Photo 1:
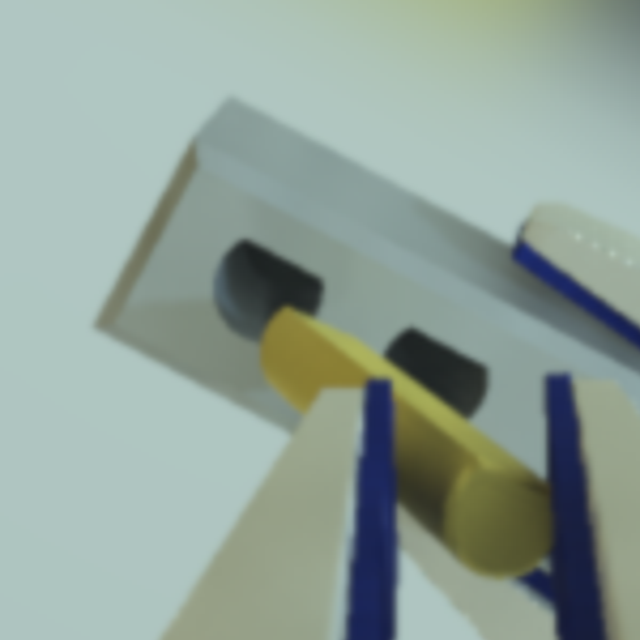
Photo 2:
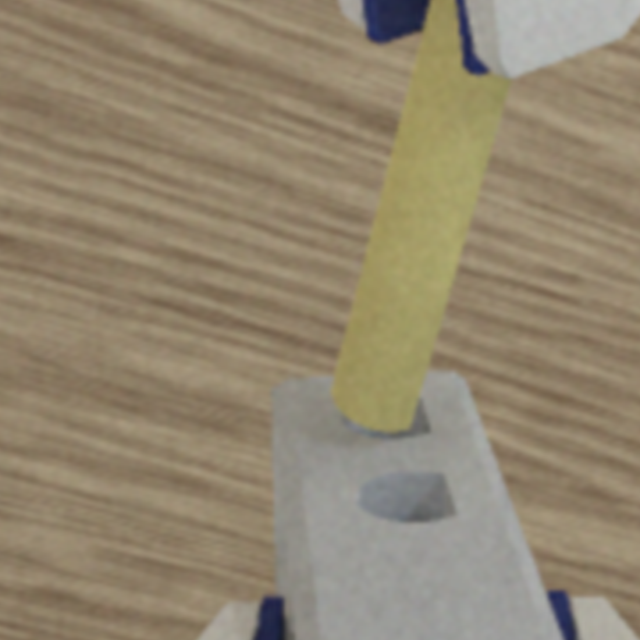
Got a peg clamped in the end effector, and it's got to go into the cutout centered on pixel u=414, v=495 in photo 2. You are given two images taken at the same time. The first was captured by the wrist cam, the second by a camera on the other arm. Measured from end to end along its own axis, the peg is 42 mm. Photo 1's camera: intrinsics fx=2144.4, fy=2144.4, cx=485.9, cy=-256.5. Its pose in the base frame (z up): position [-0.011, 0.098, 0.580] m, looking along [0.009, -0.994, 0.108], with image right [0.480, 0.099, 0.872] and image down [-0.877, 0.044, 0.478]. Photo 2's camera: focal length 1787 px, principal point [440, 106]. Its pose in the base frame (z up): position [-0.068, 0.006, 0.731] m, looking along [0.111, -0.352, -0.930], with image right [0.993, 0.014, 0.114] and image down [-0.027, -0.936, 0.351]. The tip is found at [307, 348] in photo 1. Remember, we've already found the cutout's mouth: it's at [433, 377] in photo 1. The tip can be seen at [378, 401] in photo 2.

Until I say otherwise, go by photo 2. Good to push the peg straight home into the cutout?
No. Swing the peg's tail end 12.6° left and 17.7° to the far side, pivoting on its tip. Move the peg 2.7 mm right and 9.8 mm to the near side. Then slide it straight in.
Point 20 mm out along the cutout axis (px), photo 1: [423, 457]
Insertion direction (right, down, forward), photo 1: [0.01, 0.02, 1.00]
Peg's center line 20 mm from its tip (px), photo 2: [435, 195]
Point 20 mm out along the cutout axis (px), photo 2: [413, 237]
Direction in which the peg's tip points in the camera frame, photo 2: [-0.23, 0.84, 0.50]
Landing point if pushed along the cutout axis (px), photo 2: [378, 441]
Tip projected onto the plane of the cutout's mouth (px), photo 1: [311, 336]
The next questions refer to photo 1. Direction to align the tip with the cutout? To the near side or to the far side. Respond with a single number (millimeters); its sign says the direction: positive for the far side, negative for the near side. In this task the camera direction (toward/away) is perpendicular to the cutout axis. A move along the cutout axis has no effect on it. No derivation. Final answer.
0.8
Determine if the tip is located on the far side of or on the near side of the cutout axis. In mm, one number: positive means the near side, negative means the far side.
0.8
